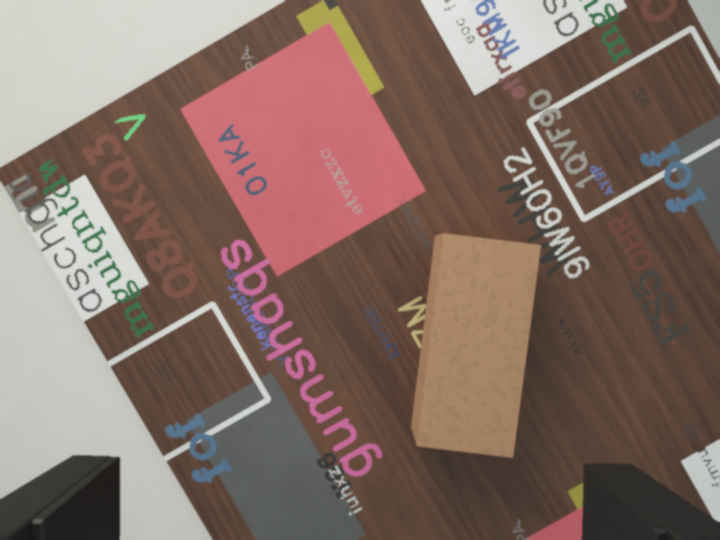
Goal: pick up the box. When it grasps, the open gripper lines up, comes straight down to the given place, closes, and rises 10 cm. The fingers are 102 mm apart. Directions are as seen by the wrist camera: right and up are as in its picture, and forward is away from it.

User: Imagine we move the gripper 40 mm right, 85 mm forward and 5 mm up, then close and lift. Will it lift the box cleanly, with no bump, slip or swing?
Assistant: Yes.

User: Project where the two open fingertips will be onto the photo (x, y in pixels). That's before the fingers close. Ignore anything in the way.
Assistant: [327, 390] and [584, 394]
